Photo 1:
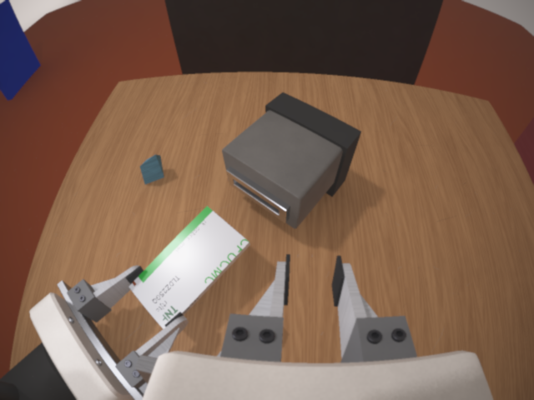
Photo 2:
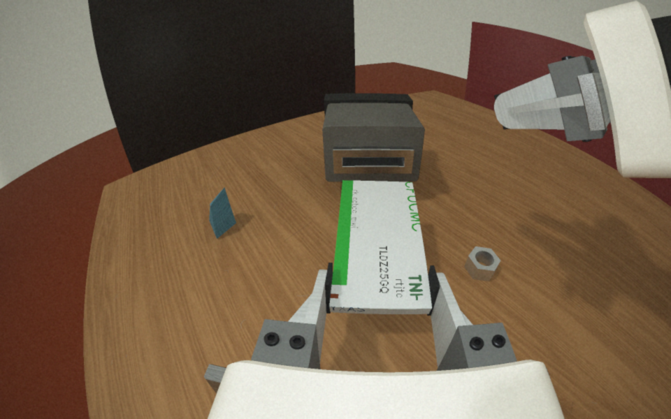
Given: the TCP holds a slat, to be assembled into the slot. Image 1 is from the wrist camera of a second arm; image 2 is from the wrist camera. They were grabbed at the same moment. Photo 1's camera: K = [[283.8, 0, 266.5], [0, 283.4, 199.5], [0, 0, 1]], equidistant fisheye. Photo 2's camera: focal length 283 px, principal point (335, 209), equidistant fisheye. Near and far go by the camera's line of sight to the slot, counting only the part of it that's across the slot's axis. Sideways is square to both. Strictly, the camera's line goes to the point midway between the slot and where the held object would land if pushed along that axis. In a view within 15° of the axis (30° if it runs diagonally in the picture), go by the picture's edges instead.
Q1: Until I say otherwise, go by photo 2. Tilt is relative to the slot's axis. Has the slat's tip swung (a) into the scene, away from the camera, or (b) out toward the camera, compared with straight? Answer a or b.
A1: b
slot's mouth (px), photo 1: (255, 196)
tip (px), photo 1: (228, 224)
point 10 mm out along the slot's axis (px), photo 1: (246, 205)
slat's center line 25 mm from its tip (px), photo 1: (203, 249)
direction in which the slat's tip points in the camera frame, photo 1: [0.66, -0.69, 0.29]
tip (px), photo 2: (377, 184)
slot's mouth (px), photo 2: (373, 161)
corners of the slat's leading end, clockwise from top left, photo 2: (342, 180), (412, 181), (411, 189), (342, 187)
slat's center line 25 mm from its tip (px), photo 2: (378, 212)
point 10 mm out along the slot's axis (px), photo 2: (374, 168)
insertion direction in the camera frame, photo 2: [0.04, -0.61, 0.79]
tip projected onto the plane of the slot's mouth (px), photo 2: (373, 161)
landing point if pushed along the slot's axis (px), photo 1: (255, 196)
